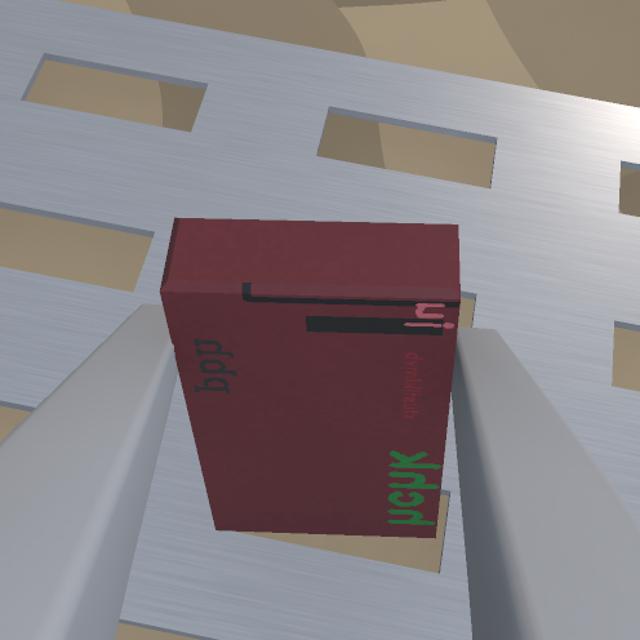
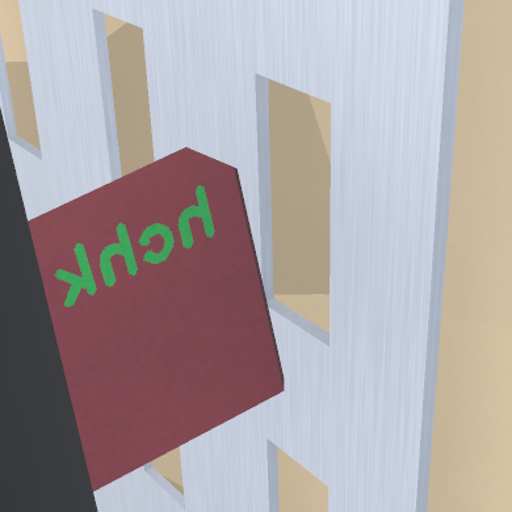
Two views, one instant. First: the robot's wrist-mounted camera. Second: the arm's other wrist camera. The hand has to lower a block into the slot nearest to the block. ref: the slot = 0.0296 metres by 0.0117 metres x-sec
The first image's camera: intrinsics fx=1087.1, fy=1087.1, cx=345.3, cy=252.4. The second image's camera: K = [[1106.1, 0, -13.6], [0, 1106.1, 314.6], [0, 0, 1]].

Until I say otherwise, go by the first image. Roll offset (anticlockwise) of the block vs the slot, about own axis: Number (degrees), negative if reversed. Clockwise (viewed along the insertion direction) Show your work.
Across its tip, its midline runs from (226, 500) to (429, 507)
Matched to the slot, that would run from (228, 488) to (428, 519)
So it's rolled about 7° anticlockwise
Final answer: 7
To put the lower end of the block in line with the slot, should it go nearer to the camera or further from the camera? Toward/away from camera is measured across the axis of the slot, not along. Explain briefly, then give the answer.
The first image: tip at (327, 503), slot at (336, 509)
The second image: tip at (241, 268), slot at (293, 213)
Let g be the gap along the axis, d the offset away from the first image's camera, and s the offset to the right in the first image
s ≈ -1.3 mm
In the first image it looks 0.5 mm out along the axis: 0.39 g + 0.92 d + 0.01 s = 0.5
In the second image it looks 7.0 mm out along the axis: 0.83 g + 0.46 d - 0.32 s = 7.0
Solving: g = 10.0 mm, d = -3.7 mm
Final answer: further
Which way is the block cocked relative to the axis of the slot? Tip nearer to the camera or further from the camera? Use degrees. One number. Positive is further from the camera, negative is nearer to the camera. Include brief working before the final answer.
If it were straight, the block would be seen about 23° from end-on
It's seen about 28° from end-on
Its rear end leans 28 - 23 = 5° further from the camera, so its tip points nearer to the camera
Final answer: -5
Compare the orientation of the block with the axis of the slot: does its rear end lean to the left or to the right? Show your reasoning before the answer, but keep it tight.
Tip at (327, 503)
30 mm back along its center line: (319, 366)
If it were straight, that would be at (346, 388)
The difference has a component of 30.3 px to the left
At about 9.69 px/mm, that's 30.3 / 9.69 = 3.1 mm
Its rear end leans asin(3.1 / 30) = 6° that way, so its tip points to the right
Final answer: left
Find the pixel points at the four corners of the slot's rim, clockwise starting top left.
(239, 448), (450, 491), (439, 573), (218, 528)
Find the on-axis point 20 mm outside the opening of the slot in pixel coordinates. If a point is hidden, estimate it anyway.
(348, 443)
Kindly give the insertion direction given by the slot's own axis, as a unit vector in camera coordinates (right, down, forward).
[-0.08, 0.58, 0.81]
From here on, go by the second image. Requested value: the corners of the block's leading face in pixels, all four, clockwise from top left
(197, 151), (237, 168), (284, 379), (245, 353)
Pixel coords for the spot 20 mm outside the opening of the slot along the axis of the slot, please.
(141, 279)
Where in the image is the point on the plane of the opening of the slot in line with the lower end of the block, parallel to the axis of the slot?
(316, 235)
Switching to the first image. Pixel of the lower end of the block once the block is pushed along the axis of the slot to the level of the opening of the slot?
(322, 533)
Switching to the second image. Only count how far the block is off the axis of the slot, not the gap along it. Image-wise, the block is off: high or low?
Low
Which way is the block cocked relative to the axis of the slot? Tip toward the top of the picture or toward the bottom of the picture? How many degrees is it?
up, 3 degrees
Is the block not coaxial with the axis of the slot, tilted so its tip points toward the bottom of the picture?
no
